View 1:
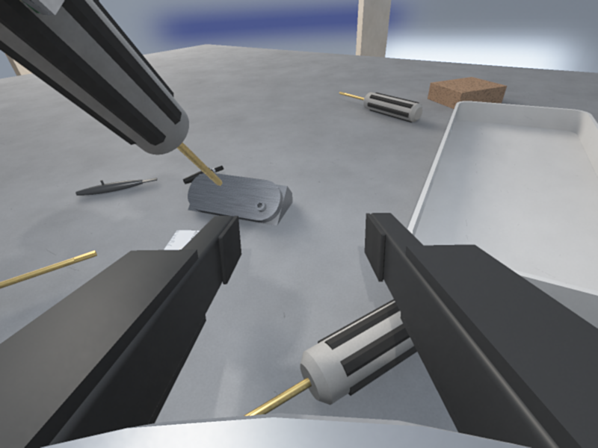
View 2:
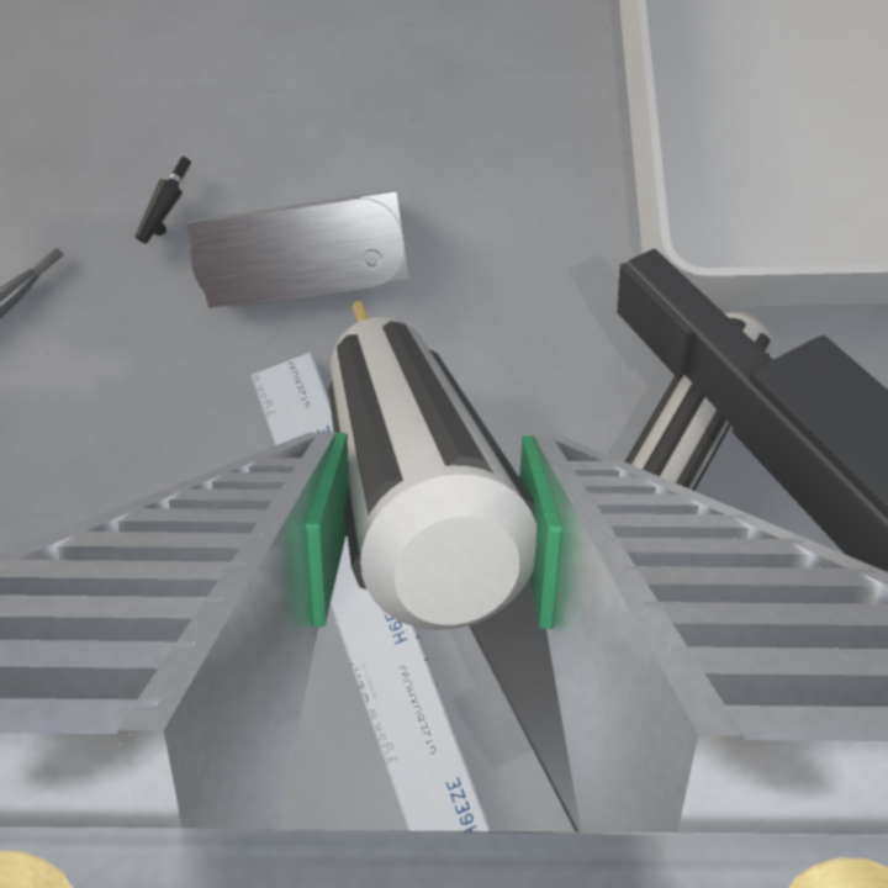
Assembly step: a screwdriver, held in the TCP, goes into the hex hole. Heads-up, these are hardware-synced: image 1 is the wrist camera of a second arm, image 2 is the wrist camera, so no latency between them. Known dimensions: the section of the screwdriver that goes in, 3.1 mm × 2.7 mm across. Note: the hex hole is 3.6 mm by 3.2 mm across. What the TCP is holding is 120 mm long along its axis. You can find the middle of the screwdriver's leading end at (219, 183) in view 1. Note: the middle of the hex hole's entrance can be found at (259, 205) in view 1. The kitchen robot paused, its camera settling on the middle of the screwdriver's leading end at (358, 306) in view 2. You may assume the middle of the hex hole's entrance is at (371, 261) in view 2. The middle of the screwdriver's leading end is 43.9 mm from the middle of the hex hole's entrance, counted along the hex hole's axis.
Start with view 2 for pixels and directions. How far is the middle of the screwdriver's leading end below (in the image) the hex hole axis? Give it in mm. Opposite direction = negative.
5
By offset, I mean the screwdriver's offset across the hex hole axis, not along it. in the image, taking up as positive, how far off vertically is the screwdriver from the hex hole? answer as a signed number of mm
-5 mm
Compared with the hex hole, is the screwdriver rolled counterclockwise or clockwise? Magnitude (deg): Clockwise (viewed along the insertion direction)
Hard to tell from this view: probably between 13° clockwise and 17° counterclockwise. A closer look or another angle would help.
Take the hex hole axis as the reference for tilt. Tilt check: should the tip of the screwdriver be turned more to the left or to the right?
right
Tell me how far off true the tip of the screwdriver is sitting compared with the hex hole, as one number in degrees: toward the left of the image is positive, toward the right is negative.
7°
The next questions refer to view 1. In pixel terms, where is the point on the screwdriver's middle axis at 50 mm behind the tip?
(163, 130)
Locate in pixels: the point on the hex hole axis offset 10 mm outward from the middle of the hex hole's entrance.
(253, 199)
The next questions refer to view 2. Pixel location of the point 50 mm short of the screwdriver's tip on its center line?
(380, 364)
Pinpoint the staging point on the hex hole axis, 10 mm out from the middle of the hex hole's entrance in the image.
(370, 266)
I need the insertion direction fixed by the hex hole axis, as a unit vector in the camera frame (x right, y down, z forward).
[-0.06, -0.39, 0.92]
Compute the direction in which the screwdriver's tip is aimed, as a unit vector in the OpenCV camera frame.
[-0.19, -0.39, 0.90]
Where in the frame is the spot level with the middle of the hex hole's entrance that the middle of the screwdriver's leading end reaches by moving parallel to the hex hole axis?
(364, 275)
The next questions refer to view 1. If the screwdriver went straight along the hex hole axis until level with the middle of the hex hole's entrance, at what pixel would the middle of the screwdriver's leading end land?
(253, 210)
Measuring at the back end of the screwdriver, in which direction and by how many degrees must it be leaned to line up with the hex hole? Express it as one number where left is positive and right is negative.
+7°
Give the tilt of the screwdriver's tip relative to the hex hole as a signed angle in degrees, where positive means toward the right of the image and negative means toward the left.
-7°
